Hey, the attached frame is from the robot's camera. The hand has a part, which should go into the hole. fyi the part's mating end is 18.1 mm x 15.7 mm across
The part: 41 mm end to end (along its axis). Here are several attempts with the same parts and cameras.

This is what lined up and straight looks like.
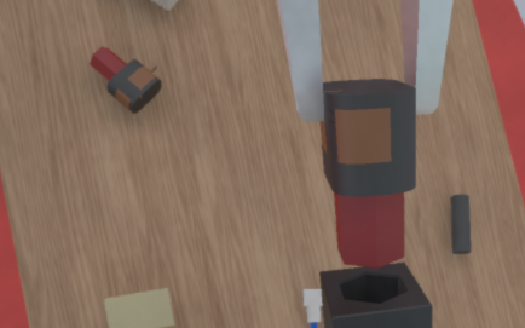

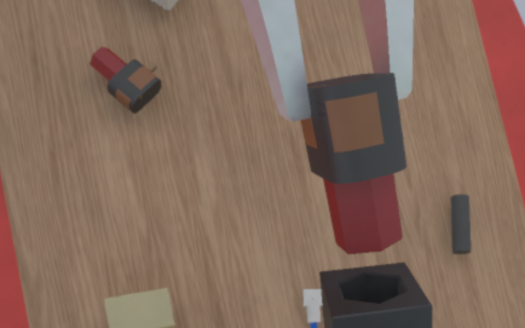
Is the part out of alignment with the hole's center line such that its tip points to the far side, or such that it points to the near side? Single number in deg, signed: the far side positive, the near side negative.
-2

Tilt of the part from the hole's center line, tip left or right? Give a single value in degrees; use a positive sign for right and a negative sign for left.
+7

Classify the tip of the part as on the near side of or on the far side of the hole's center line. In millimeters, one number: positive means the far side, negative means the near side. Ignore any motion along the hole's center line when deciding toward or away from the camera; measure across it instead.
+6.0

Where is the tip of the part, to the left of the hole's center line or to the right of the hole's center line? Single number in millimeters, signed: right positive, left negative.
-0.3

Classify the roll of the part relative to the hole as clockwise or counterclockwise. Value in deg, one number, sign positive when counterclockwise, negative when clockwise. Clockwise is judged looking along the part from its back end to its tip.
+11

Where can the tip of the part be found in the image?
[369, 242]

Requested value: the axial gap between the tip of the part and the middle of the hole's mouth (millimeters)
10.1 mm
